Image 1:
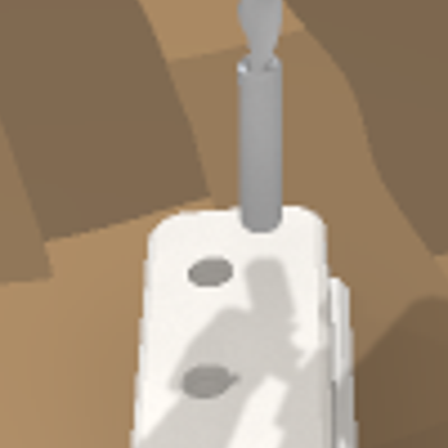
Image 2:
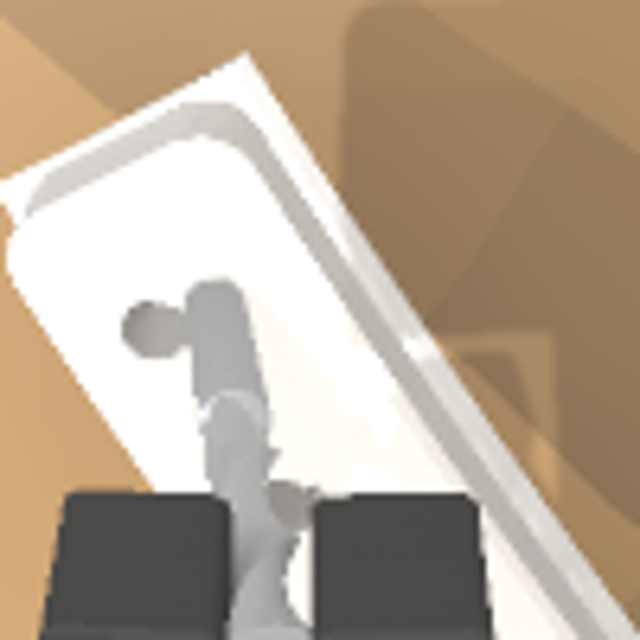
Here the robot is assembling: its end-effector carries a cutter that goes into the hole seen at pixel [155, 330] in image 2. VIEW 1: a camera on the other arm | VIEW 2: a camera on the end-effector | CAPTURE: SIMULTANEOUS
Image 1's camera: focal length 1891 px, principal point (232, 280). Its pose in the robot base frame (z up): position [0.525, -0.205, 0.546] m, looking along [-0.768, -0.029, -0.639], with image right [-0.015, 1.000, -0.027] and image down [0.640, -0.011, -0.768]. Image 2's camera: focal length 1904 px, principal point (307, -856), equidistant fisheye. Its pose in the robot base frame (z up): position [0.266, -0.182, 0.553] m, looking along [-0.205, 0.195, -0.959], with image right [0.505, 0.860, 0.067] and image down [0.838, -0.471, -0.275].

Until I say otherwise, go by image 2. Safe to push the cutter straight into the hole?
No. Tilt the cutter's tail end 6° left, pivoting on its leading end. Shift the cutter 5 mm left and 6 mm farther from the camera. Then push it straight in.
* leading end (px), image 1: (261, 222)
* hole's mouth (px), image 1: (210, 272)
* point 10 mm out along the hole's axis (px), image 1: (202, 216)
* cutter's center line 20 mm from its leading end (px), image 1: (260, 108)
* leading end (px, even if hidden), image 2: (213, 303)
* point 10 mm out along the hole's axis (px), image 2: (147, 370)
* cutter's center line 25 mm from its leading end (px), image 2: (233, 412)
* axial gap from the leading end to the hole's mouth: 7 mm
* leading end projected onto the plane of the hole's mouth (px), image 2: (216, 278)
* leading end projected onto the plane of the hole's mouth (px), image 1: (265, 259)

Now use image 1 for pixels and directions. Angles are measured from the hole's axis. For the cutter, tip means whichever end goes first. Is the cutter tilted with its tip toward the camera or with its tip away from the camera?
It's tilted 3° with its tip away from the camera.

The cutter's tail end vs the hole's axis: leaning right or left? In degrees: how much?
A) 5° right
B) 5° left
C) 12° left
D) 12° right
A
